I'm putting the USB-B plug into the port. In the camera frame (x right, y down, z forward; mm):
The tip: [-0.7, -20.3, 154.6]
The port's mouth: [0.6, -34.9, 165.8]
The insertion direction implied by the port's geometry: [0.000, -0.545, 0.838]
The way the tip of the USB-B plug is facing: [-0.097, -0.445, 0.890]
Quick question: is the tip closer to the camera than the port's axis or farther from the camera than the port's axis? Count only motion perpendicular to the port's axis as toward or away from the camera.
Farther
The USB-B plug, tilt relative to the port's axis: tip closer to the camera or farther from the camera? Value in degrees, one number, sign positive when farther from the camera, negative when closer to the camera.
6
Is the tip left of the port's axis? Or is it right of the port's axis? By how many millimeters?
1 mm left
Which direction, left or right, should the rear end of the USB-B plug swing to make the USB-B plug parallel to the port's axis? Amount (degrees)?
6° left
